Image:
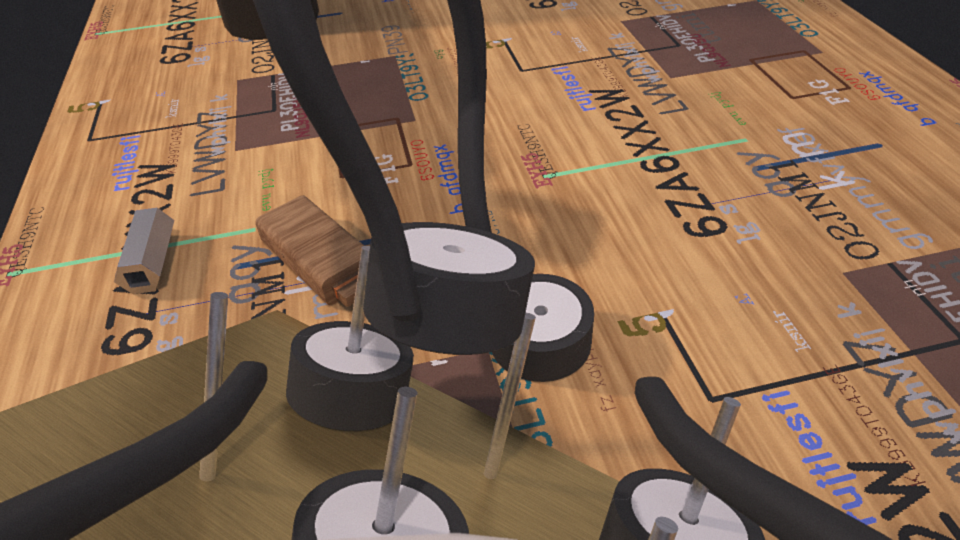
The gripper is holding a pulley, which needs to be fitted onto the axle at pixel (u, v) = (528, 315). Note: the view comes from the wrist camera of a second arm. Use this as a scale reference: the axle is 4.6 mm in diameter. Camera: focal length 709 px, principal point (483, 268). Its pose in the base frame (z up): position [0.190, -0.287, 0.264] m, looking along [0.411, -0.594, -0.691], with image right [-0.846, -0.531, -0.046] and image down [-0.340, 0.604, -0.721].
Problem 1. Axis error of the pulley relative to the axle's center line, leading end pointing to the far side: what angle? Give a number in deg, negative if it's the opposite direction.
-0.6

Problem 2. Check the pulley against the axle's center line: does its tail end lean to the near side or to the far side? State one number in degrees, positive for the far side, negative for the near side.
0.6

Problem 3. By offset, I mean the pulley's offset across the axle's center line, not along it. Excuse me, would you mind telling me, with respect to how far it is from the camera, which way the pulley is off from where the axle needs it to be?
Too near the camera

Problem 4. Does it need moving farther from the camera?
Yes.

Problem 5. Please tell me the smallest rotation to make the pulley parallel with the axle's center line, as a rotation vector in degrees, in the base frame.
[0, -2, -1]

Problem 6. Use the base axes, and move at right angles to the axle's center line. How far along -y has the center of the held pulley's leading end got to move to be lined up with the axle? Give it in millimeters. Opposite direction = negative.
27.2

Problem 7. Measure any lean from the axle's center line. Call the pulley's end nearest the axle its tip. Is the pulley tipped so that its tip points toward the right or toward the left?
Its tip points toward the right.

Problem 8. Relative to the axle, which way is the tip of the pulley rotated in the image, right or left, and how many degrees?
Right, 2.1 degrees

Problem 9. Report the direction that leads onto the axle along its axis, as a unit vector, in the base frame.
[0.00, 0.44, -0.90]

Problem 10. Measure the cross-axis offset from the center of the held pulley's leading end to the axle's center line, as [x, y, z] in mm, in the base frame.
[-13.1, -27.2, -13.4]
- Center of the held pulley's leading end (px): (443, 317)
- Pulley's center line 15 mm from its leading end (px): (450, 268)
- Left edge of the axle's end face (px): (521, 314)
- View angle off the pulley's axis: 65.2°
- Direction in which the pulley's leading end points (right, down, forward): [-0.16, 0.92, 0.35]
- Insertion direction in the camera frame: [-0.19, 0.91, 0.36]
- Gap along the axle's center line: 3.6 mm
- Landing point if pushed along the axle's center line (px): (441, 328)
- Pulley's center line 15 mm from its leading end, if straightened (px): (452, 269)
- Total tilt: 2.2°
